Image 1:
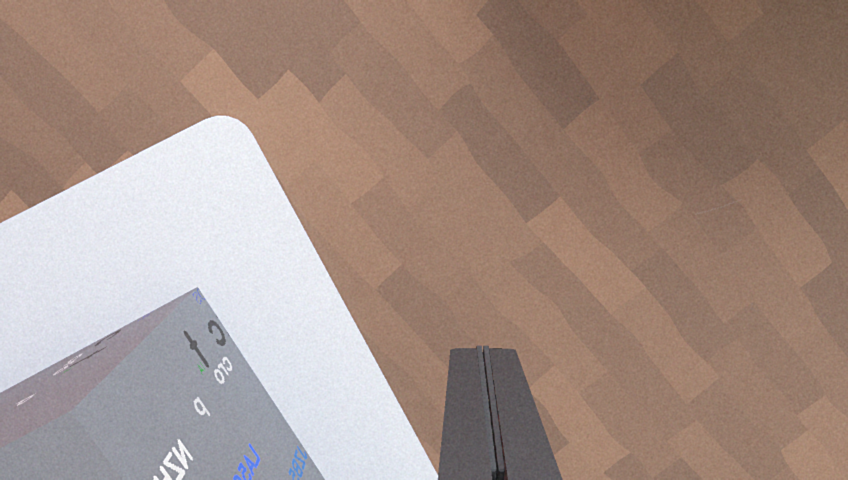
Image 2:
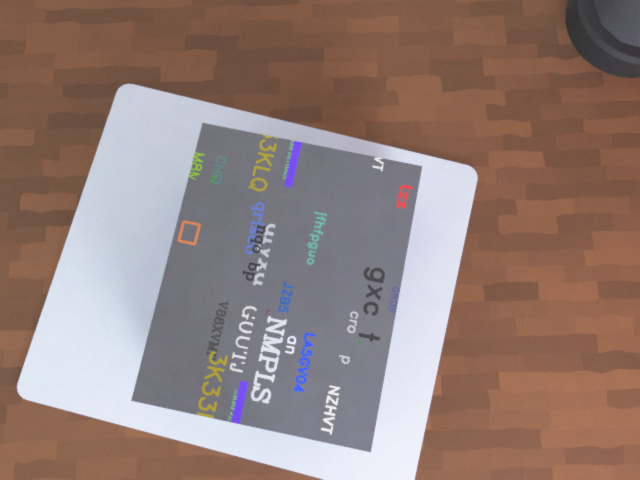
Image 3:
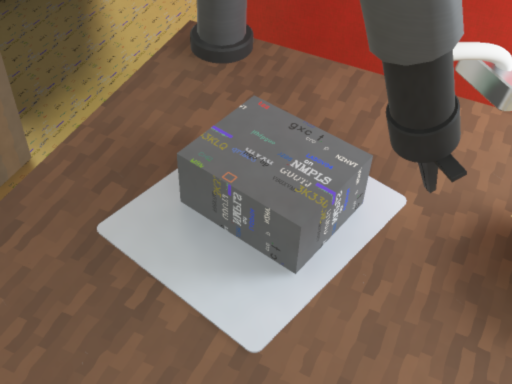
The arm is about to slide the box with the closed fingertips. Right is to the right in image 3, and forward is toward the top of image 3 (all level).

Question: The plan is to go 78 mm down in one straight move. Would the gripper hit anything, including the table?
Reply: No.
